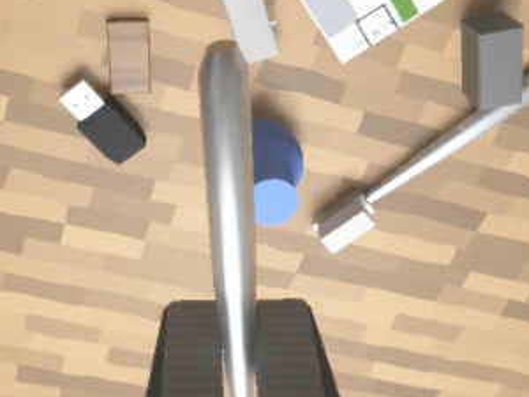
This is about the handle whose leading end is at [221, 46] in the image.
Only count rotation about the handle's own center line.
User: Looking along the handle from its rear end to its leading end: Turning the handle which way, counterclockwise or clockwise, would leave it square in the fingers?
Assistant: clockwise
